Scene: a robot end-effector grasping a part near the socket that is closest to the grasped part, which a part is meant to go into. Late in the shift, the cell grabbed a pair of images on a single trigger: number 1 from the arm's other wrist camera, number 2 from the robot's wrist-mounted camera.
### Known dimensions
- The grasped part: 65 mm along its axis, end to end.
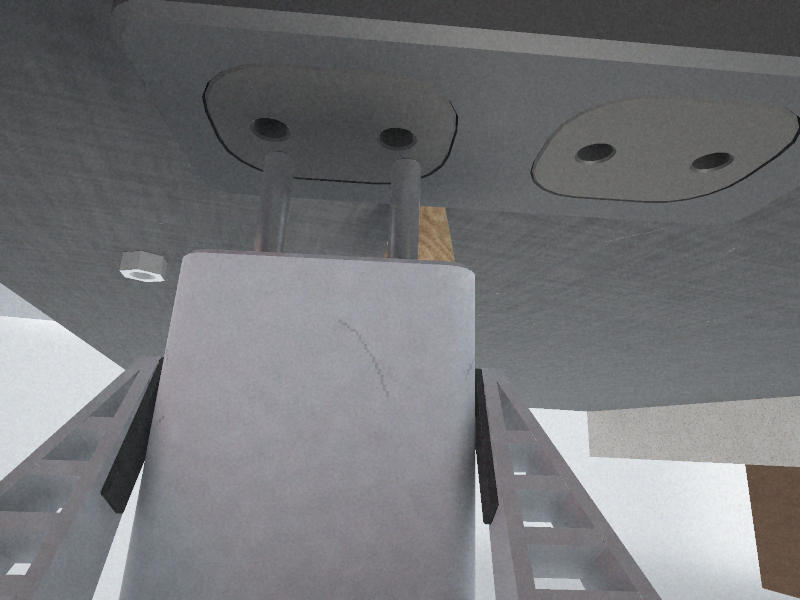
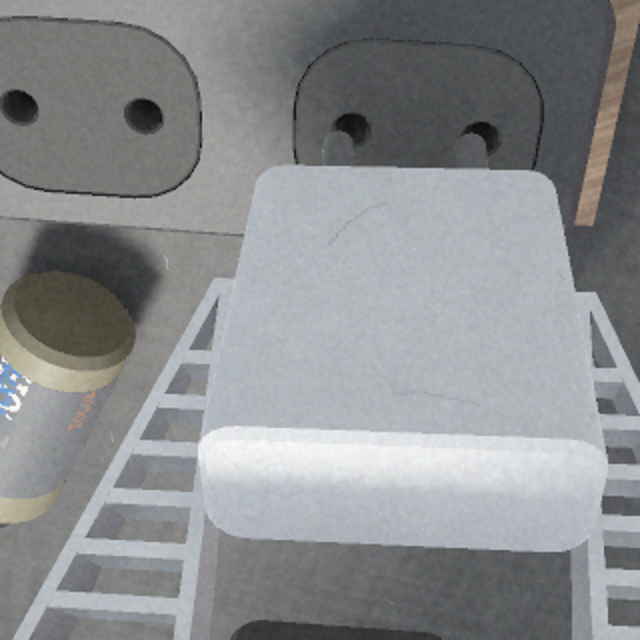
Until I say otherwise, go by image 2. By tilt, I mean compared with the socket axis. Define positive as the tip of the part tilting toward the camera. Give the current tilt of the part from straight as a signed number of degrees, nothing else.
2
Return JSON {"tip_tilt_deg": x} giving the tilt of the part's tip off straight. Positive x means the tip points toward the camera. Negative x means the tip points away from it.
{"tip_tilt_deg": 2}
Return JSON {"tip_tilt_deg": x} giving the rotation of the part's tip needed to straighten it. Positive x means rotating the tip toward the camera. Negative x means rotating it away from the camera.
{"tip_tilt_deg": -2}
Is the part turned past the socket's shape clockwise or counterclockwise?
counterclockwise
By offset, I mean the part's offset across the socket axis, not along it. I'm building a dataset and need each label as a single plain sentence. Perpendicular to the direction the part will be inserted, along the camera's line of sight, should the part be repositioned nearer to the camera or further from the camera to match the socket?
It should be repositioned further from the camera.
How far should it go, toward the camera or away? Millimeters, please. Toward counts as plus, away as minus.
-0.7 mm
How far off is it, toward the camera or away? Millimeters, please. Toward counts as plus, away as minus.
+0.7 mm
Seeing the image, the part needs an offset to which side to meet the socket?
The right
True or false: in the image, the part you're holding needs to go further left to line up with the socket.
False
